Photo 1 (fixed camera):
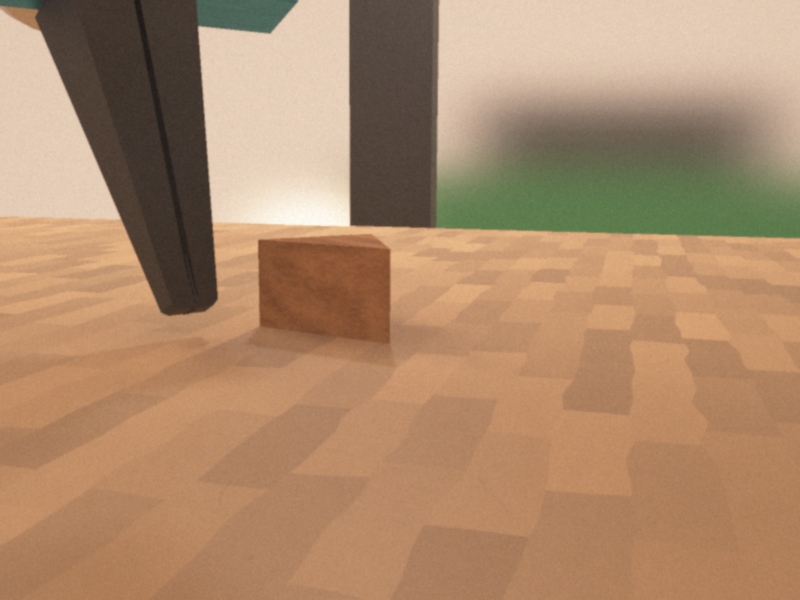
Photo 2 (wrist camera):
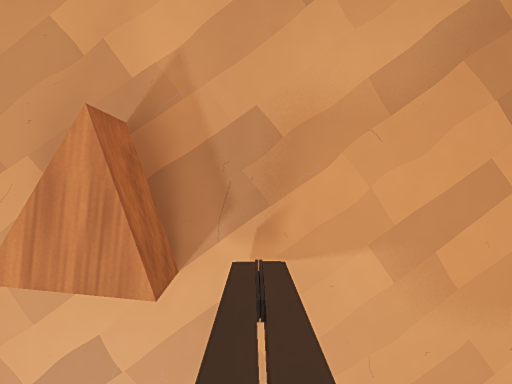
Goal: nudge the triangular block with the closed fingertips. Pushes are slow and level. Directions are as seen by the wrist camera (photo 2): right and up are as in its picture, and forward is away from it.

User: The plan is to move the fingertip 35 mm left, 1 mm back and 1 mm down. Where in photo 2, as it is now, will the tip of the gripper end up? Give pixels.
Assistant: (144, 274)

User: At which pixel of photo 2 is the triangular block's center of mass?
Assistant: (98, 223)

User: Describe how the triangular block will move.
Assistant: It slides, and turns clockwise by about 25° (seen from above).

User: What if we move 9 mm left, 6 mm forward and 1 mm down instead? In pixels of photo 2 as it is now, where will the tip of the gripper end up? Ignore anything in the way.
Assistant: (230, 269)

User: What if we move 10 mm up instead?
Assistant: (258, 237)
